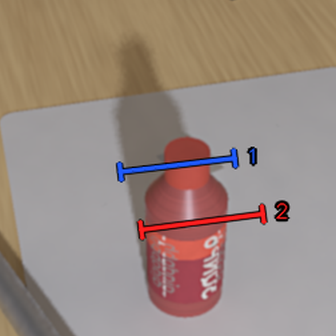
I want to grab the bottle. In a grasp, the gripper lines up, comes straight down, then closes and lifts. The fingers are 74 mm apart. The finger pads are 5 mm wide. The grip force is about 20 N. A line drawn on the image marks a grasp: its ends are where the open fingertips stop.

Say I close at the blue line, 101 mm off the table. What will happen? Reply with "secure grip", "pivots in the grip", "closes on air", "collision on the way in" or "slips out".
slips out
